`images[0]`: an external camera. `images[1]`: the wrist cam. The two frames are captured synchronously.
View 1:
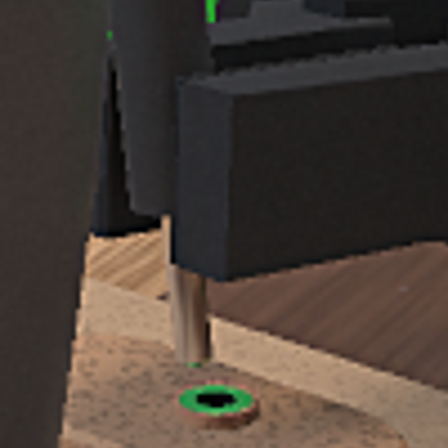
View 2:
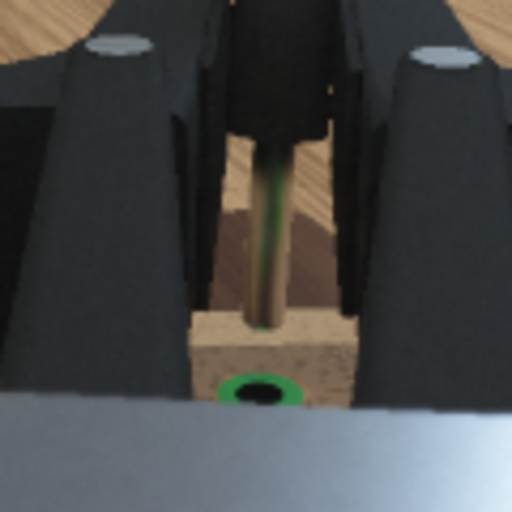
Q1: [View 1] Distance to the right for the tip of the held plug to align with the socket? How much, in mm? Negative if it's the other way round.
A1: 2.3

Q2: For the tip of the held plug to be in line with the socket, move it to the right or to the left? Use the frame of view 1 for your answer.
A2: Right

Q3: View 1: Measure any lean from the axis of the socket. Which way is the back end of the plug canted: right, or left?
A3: It's canted left.

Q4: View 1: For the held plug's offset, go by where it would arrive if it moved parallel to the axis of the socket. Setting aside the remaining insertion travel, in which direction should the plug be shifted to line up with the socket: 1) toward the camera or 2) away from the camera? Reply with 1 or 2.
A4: 2

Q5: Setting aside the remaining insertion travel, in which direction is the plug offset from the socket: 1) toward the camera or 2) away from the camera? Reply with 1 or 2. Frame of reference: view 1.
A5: 1
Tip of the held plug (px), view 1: (194, 361)
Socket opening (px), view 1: (215, 399)
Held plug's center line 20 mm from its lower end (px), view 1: (175, 182)
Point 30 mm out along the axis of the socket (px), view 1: (221, 129)
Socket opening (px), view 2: (259, 394)
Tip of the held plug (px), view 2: (262, 326)
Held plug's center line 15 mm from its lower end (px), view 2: (273, 163)
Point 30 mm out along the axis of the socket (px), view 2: (263, 70)
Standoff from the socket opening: 5.0 mm
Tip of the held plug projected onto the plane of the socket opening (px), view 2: (261, 378)
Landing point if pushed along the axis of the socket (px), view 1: (193, 406)
